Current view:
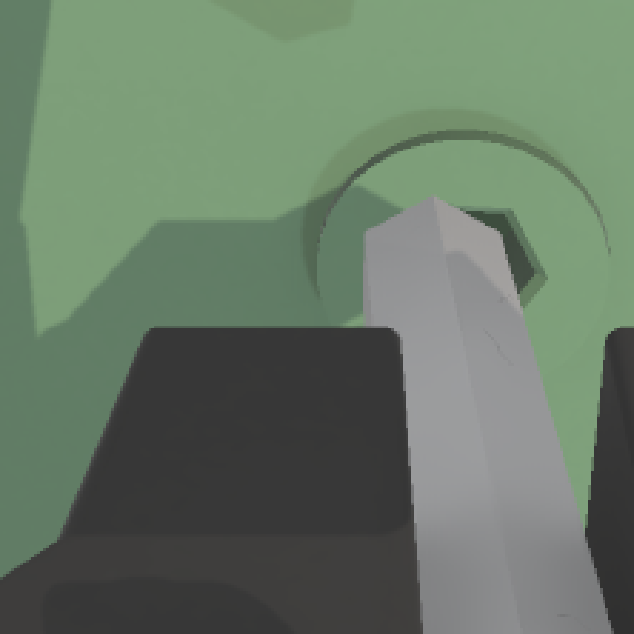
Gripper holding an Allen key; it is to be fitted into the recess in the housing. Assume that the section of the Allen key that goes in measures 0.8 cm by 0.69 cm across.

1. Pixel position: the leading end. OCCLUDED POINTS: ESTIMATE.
(430, 266)
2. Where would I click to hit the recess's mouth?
(462, 272)
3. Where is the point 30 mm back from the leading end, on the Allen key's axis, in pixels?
(479, 540)
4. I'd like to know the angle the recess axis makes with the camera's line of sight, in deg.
28°
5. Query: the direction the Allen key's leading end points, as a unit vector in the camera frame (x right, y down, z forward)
[0.00, -0.37, 0.93]
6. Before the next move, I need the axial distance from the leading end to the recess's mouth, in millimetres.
8 mm
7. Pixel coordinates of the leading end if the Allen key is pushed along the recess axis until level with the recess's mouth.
(434, 194)
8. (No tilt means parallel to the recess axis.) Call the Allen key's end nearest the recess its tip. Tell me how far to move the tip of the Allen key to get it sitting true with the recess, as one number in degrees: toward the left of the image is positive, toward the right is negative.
-5°
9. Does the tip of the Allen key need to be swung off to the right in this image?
Yes.
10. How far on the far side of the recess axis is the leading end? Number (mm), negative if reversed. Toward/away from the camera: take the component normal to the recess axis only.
-5
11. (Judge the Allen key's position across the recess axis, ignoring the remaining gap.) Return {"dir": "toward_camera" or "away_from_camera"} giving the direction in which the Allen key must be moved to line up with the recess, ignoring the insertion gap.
{"dir": "away_from_camera"}
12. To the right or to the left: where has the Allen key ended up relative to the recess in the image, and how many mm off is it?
To the left, 2 mm
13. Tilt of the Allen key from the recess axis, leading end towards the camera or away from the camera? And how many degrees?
Away, 8°
